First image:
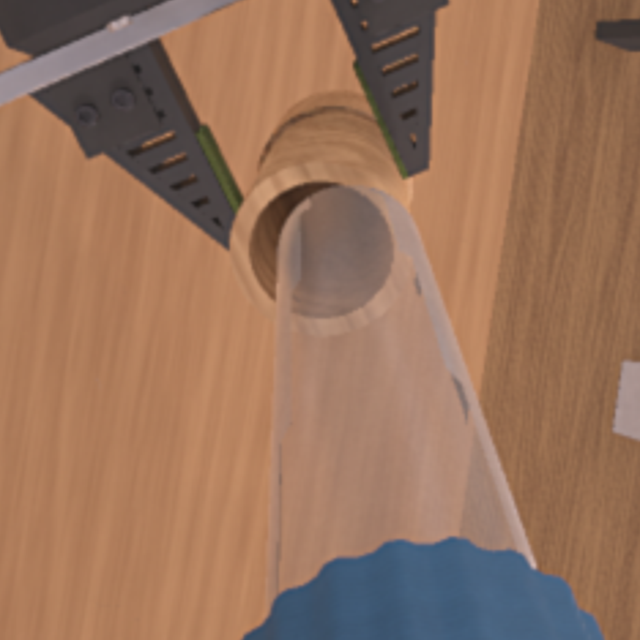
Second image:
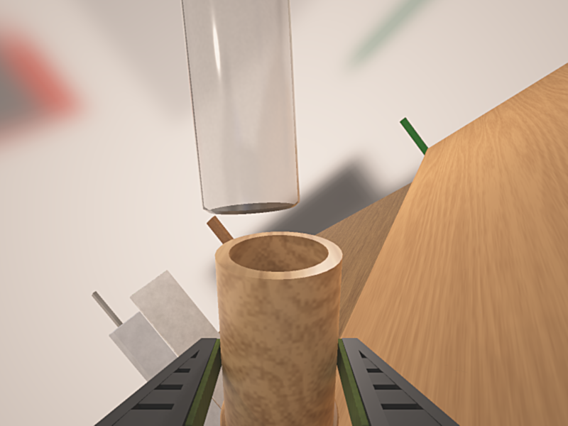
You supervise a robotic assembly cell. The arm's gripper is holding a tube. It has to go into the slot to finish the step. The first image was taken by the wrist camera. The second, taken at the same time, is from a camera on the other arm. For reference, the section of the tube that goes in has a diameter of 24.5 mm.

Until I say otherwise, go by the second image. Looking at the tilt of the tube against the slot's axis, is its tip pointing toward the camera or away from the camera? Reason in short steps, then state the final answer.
Tip at (252, 207)
30 mm back along its center line: (242, 83)
If it were straight, that would be at (248, 79)
The difference has a component of 2.9 px away from the camera
At about 1.12 px/mm, that's 2.9 / 1.12 = 2.6 mm
Its back end leans asin(2.6 / 30) = 5° that way, so its tip points toward the camera
Answer: Toward

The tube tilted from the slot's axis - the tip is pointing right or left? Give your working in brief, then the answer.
Tip at (252, 207)
30 mm back along its center line: (242, 83)
If it were straight, that would be at (248, 79)
The difference has a component of 6.7 px left
At about 4.3 px/mm, that's 6.7 / 4.3 = 1.6 mm
Its back end leans asin(1.6 / 30) = 3° that way, so its tip points right
Answer: Right

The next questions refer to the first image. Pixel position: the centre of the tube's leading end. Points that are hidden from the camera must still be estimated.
(349, 250)

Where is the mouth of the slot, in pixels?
(321, 251)

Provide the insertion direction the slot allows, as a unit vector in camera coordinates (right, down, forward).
[-0.03, -0.24, 0.97]

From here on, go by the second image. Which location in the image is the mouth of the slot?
(278, 250)

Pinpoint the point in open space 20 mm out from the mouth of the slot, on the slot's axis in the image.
(278, 175)

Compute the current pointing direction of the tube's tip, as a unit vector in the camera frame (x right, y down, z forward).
[0.06, 0.99, 0.15]

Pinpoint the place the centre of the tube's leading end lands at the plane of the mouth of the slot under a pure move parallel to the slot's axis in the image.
(253, 251)

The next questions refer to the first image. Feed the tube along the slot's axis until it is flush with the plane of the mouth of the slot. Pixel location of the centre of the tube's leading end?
(352, 231)

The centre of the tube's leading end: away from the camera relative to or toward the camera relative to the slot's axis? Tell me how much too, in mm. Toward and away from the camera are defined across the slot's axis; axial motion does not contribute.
Toward, 4.7 mm

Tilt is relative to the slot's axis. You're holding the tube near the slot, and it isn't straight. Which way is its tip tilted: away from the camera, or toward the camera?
toward
